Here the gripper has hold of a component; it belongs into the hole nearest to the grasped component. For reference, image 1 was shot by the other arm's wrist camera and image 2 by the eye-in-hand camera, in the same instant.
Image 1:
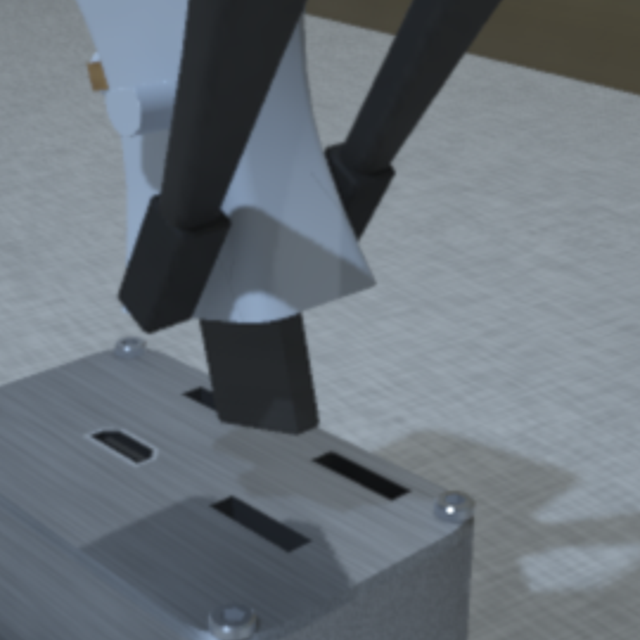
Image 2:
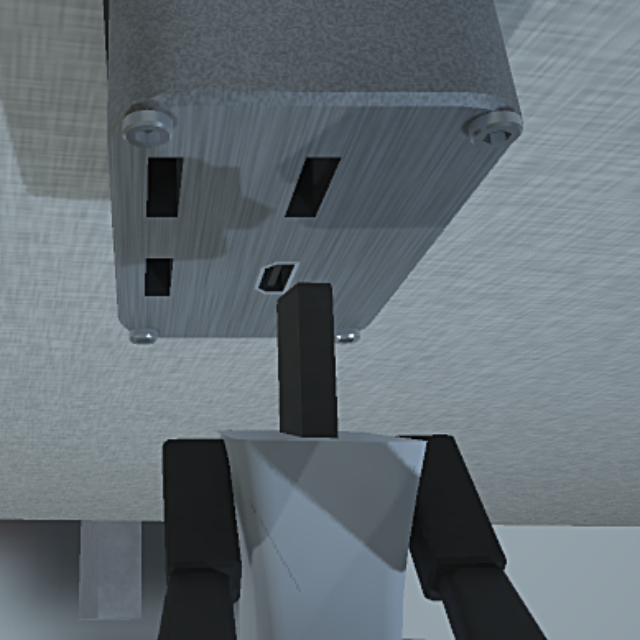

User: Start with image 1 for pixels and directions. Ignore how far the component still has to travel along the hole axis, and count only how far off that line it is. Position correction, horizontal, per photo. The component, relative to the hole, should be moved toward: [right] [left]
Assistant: Left

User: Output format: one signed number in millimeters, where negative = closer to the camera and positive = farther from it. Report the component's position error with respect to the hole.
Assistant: 1.9

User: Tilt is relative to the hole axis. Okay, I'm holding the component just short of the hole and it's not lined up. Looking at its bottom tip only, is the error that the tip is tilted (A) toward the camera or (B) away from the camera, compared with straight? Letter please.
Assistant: A

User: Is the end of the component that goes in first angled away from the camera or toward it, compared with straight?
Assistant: toward

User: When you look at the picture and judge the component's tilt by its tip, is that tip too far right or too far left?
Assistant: The tip is too far right.
